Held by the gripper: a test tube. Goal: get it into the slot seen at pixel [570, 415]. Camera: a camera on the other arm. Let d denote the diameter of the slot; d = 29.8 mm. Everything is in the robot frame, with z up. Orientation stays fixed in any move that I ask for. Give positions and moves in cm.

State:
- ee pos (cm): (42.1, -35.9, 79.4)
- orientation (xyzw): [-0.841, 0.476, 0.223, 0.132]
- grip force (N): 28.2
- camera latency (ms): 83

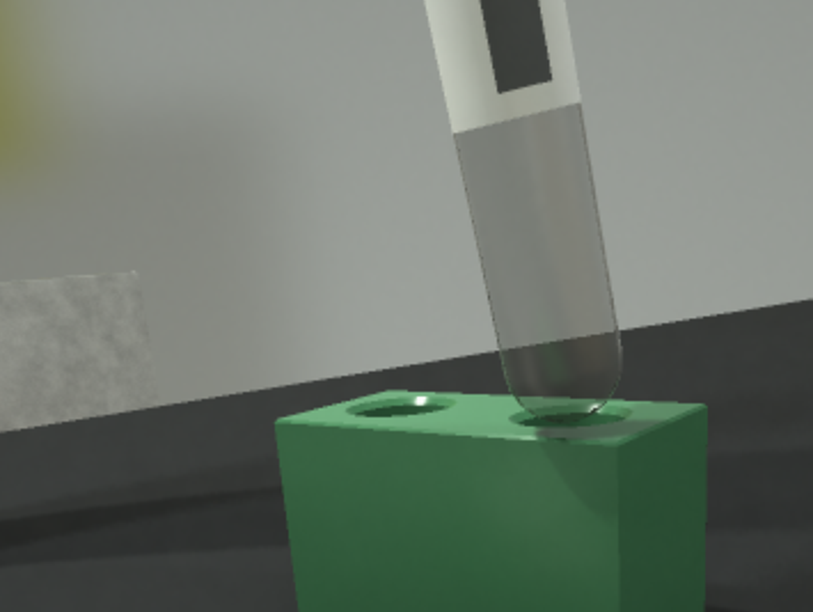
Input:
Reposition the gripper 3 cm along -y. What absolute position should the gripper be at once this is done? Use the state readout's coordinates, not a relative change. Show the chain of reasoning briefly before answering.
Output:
Now at (42.1, -35.9, 79.4)
Move by (0.0, -3.0, 0.0)
x: 42.1 + 0.0 = 42.1
y: -35.9 - 3.0 = -38.9
z: 79.4 + 0.0 = 79.4
Answer: (42.1, -38.9, 79.4)

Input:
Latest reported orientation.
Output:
[-0.841, 0.476, 0.223, 0.132]
